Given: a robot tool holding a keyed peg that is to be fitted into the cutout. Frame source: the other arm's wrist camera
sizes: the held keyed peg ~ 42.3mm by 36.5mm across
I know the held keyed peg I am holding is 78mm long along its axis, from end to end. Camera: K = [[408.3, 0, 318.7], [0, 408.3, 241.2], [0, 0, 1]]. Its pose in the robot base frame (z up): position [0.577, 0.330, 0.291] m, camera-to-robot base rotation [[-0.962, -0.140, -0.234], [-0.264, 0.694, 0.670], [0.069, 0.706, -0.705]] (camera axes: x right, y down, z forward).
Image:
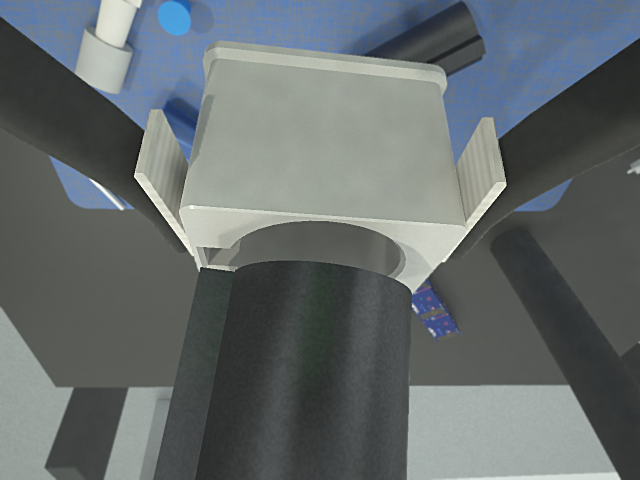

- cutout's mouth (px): (316,266)
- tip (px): (321,289)
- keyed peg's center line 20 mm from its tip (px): (310,392)
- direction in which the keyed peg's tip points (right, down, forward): [0.11, -0.93, 0.35]
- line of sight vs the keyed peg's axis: 76 degrees
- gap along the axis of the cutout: 6.7 mm
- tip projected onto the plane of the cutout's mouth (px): (321,260)
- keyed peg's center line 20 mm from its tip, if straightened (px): (320,391)

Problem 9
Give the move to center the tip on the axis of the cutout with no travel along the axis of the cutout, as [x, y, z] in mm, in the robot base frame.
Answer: [0.3, 3.2, -1.0]

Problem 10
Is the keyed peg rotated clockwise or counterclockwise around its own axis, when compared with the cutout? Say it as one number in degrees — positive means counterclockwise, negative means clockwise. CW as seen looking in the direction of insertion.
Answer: 0

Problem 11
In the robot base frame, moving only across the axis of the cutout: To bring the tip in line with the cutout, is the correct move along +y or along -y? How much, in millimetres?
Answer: 3.2 mm +y

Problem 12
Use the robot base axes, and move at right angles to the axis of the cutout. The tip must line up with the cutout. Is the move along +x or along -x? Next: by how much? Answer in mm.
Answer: 0.3 mm +x

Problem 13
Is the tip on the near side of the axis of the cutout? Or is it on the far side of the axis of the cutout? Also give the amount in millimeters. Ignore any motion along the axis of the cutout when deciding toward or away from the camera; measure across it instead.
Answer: 3.1 mm to the near side

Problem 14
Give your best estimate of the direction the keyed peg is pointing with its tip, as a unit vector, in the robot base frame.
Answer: [-0.06, -0.44, -0.90]

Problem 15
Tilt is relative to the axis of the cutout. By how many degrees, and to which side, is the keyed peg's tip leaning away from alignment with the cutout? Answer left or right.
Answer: 5 degrees, right

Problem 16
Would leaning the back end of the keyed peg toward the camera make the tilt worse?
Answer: No

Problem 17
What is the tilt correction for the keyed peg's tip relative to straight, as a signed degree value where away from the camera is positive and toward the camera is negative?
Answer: +7°

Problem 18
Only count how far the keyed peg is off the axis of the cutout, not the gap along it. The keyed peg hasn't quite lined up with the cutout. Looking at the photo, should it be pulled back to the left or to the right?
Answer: It should be pulled back to the left.

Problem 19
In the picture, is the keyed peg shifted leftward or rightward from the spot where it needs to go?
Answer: It's shifted rightward.

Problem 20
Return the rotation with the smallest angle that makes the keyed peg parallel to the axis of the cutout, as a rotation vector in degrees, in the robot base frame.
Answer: [9, -3, 1]
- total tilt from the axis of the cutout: 9 degrees
